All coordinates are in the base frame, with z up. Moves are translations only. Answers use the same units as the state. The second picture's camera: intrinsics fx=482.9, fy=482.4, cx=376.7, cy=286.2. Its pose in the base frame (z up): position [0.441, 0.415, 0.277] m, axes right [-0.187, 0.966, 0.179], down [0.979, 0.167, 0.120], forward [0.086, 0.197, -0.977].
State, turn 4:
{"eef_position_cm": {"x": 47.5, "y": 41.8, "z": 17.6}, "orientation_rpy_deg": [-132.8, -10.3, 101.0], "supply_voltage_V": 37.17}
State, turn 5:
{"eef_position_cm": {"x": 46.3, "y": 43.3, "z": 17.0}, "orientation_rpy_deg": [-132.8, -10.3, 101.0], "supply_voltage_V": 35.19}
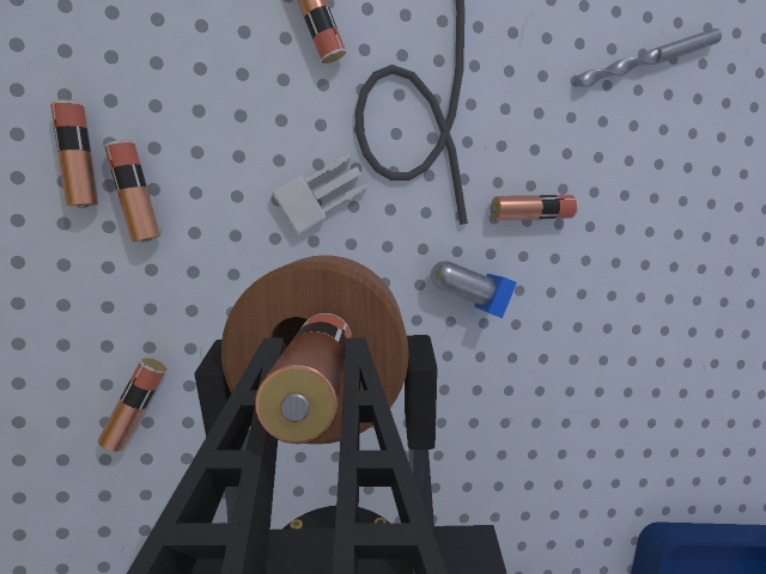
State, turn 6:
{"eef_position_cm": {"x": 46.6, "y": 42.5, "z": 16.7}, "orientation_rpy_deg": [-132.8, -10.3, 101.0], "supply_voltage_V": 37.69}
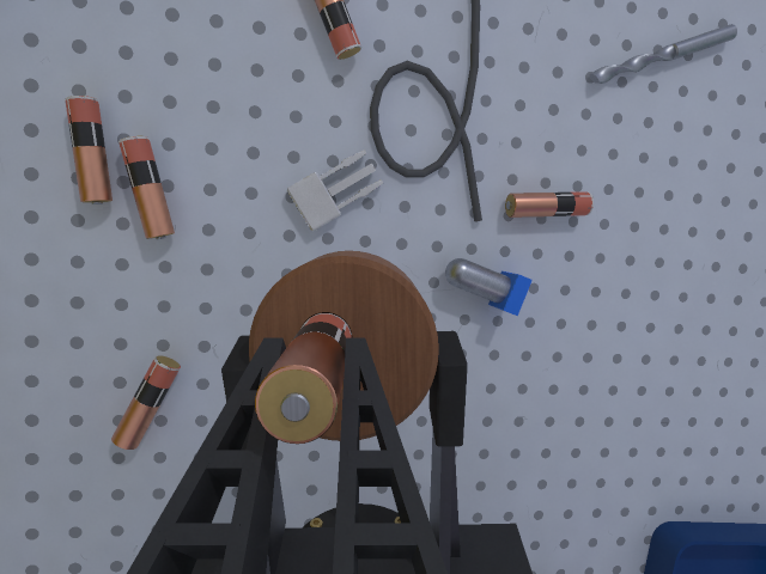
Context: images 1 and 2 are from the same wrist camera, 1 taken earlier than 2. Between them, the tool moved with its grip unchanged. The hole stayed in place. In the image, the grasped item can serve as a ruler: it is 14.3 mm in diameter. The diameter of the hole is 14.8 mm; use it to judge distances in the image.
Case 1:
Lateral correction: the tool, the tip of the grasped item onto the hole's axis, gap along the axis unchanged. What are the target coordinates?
{"x": 46.6, "y": 42.5, "z": 16.7}
